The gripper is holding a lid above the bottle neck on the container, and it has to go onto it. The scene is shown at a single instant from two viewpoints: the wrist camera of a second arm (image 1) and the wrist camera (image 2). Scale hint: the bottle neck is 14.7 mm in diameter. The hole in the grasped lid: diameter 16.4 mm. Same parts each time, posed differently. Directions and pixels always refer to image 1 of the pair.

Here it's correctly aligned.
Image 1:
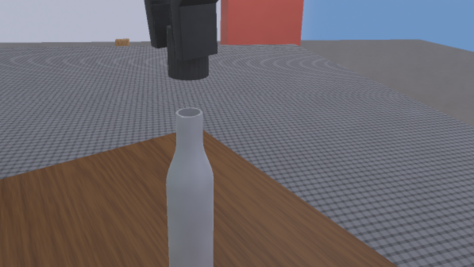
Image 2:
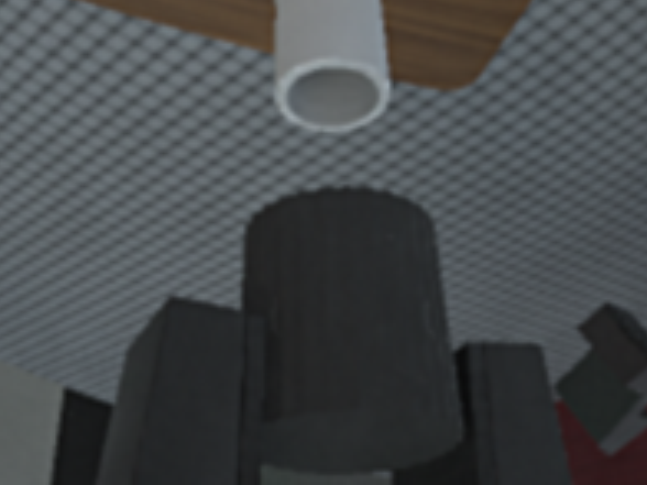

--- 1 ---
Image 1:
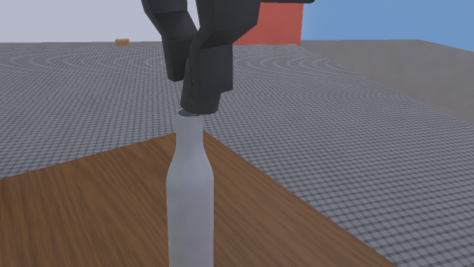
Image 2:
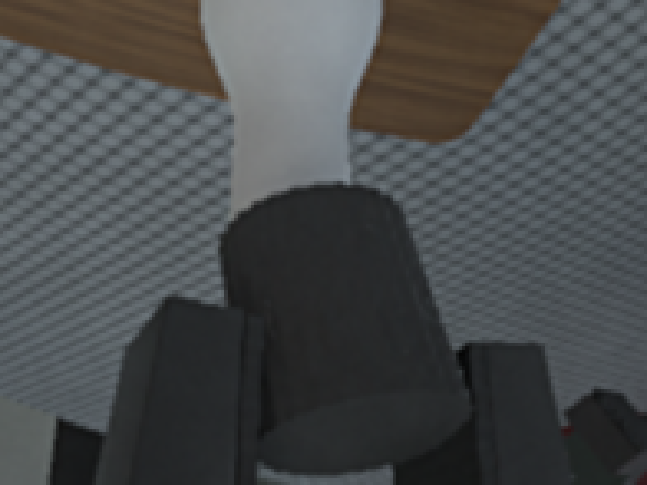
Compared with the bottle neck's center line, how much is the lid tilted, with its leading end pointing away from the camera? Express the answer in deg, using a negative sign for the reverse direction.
4
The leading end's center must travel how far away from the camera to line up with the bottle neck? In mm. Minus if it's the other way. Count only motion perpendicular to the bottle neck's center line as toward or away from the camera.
-2
